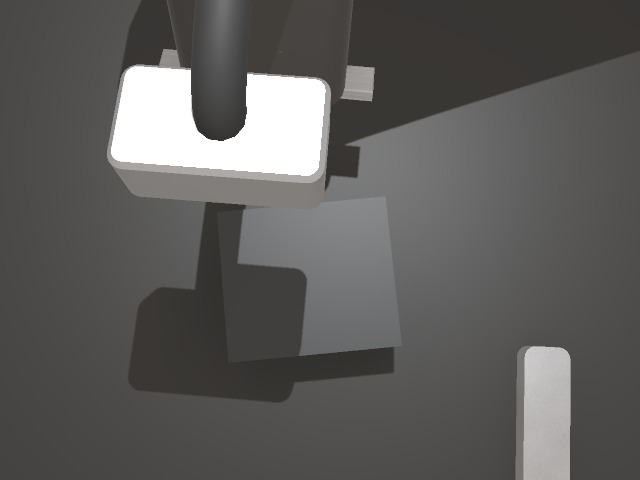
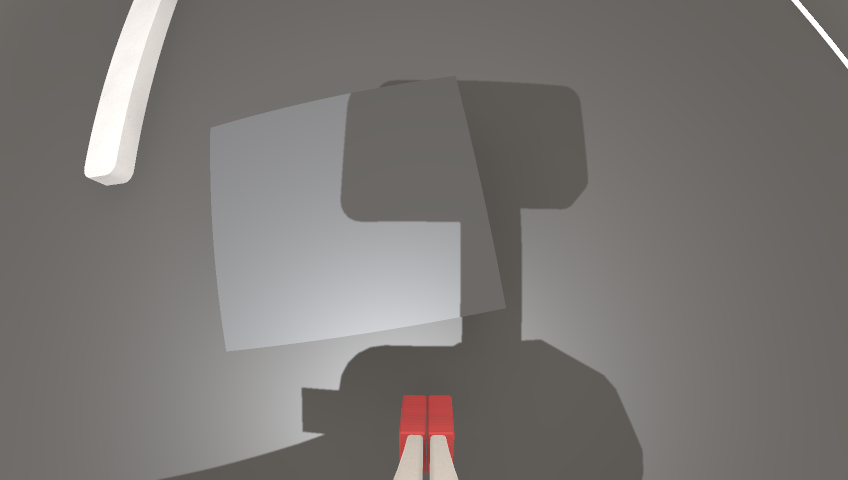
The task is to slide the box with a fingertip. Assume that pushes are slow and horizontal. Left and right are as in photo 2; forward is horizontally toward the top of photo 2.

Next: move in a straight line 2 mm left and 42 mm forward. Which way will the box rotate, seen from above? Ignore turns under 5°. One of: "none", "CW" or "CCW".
CCW
